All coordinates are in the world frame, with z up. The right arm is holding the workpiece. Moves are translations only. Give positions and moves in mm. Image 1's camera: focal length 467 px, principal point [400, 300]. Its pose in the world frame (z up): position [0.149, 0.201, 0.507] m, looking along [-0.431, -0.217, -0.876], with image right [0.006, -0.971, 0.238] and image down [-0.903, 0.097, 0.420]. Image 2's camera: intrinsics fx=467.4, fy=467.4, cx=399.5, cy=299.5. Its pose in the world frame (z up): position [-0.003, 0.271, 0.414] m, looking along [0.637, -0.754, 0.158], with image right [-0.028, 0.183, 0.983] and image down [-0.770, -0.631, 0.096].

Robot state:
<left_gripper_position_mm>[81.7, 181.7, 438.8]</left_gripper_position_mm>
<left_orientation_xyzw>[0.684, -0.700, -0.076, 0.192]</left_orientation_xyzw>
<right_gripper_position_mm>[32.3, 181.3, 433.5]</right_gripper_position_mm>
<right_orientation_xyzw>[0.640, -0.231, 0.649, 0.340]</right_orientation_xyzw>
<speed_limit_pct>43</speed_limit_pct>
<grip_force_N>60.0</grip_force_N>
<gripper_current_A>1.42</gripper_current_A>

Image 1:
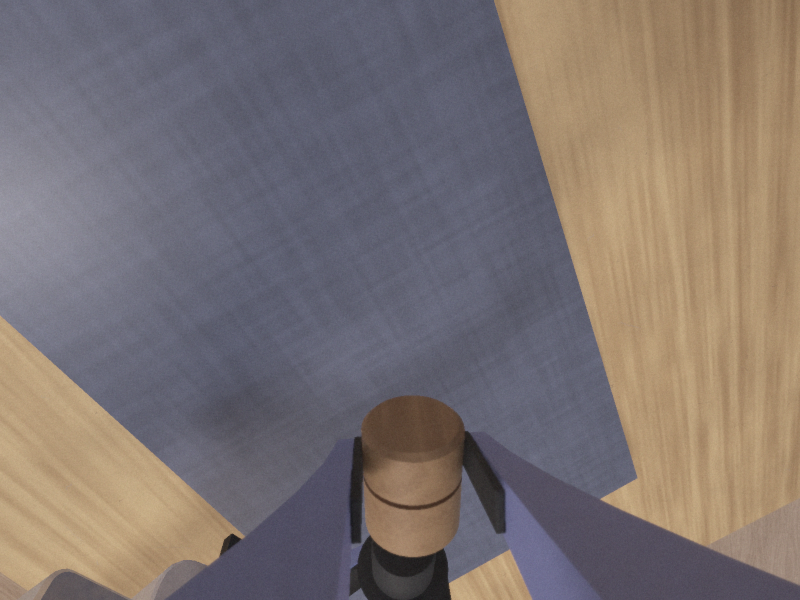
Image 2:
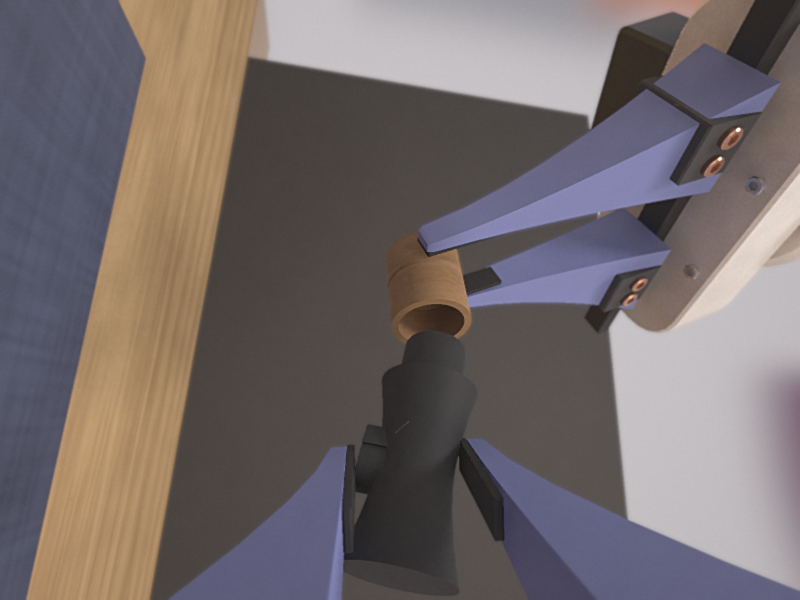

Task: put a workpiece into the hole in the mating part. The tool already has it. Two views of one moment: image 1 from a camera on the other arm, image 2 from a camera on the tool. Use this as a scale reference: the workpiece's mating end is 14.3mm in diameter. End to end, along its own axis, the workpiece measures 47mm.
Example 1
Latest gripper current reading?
1.42 A
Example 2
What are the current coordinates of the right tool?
[32.3, 181.3, 433.5]
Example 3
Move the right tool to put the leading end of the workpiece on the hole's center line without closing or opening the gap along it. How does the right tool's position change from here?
[0.0, -1.7, 0.3]
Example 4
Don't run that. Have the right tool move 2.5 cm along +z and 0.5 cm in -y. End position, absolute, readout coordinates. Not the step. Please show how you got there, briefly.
Now at [32.3, 181.3, 433.5]
Move by [0.0, -5.0, 25.0]
x: 32.3 + 0.0 = 32.3
y: 181.3 - 5.0 = 176.3
z: 433.5 + 25.0 = 458.5
=> [32.3, 176.3, 458.5]
